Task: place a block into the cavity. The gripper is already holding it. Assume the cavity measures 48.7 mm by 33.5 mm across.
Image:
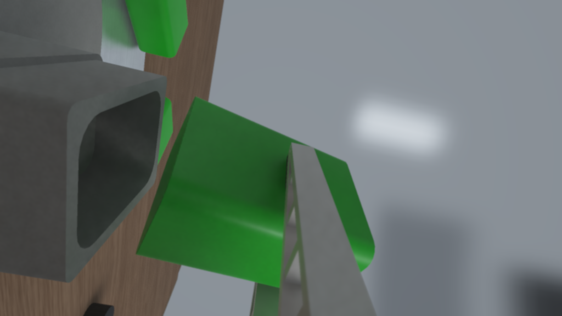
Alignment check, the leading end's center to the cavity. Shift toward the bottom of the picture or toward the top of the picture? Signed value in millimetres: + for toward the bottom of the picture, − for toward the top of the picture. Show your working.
Leading end at (168, 167), cavity at (128, 158)
Gap along the axis ≈ 11.6 mm
Pushed straight in, it lands at (125, 158)
Its miss has a component of 0.9 px toward the bottom of the picture
Scale that way ≈ 3.62 px/mm
Offset = 0.9 / 3.62 = 0.2 mm
Answer: -0.2
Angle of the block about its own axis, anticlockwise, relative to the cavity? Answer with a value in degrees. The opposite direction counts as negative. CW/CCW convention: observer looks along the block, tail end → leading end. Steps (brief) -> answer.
Across its leading end, its midline runs from (154, 198) to (185, 129)
Matched to the cavity, that would run from (150, 208) to (187, 122)
So it's rolled about 18° anticlockwise
Answer: 18
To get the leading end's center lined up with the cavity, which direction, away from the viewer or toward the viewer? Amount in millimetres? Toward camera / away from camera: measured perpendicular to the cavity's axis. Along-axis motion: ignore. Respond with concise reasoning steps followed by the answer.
Leading end at (168, 167), cavity at (128, 158)
Gap along the axis ≈ 11.6 mm
Pushed straight in, it lands at (125, 158)
Its miss has a component of 2.3 px toward the viewer
Scale that way ≈ 1.34 px/mm
Offset = 2.3 / 1.34 = 1.7 mm
Answer: 1.7 mm away
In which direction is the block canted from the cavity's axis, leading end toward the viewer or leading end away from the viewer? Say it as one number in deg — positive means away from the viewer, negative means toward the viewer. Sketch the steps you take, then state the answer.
If it were straight, the block would be seen about 77° from end-on
It's seen about 93° from end-on
Its tail end leans 93 - 77 = 16° away from the viewer, so its leading end points toward the viewer
Answer: -16
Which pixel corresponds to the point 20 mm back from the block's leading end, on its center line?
(234, 189)
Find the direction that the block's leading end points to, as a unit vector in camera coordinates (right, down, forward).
[-0.87, -0.35, -0.36]
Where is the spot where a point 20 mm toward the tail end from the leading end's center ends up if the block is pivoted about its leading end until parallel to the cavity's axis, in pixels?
(238, 181)
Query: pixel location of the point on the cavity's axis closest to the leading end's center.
(169, 166)
